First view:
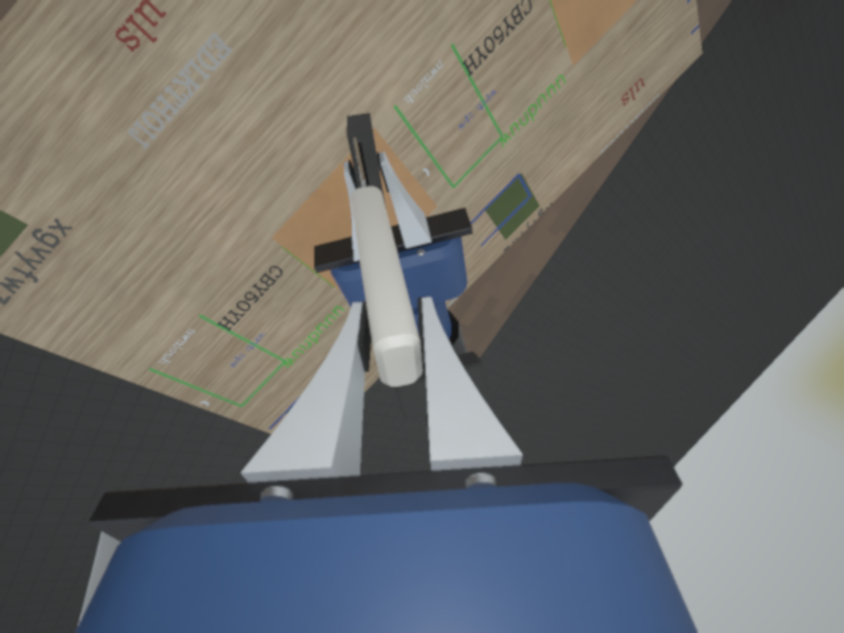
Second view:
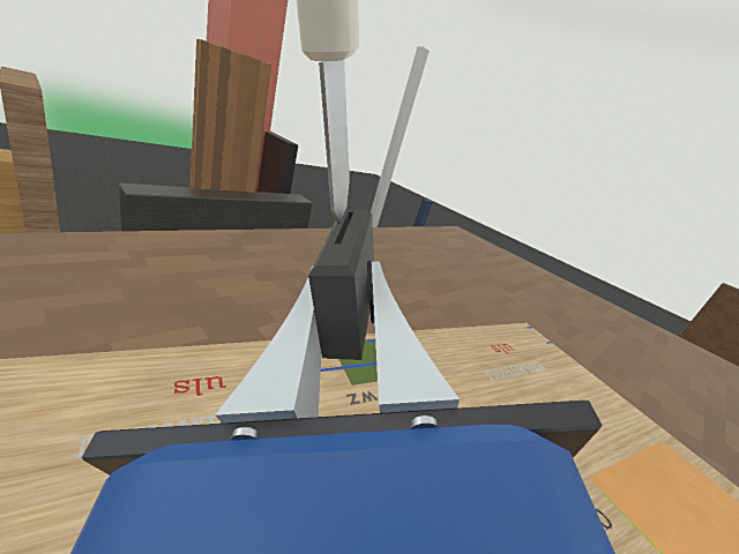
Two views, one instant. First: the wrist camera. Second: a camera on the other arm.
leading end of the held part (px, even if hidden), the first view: [357, 157]
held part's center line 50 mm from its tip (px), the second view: [331, 38]
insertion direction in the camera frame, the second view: [0.05, 0.85, 0.52]
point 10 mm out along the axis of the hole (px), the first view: [365, 178]
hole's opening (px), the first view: [364, 170]
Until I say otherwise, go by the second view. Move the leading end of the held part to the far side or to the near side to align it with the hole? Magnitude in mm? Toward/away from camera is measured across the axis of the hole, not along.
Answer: near side, 7.2 mm
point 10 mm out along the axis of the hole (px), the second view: [342, 196]
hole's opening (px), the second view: [344, 226]
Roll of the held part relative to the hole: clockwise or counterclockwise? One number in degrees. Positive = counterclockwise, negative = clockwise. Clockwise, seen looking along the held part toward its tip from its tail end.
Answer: -2
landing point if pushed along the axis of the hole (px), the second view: [342, 218]
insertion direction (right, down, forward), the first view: [-0.14, -0.67, 0.73]
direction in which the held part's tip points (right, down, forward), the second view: [0.01, 0.80, 0.60]
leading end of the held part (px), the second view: [342, 214]
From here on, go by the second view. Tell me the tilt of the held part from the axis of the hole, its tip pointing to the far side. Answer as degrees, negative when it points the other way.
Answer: 6
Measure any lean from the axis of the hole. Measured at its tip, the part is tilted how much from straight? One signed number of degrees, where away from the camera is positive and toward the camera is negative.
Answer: +6°
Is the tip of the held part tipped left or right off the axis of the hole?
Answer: left
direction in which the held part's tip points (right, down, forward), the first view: [-0.20, -0.73, 0.66]
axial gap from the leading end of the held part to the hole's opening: 1.3 mm
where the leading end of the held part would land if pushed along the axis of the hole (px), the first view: [357, 156]
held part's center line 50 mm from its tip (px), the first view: [369, 215]
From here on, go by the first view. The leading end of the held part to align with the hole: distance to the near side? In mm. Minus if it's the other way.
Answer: -6.6
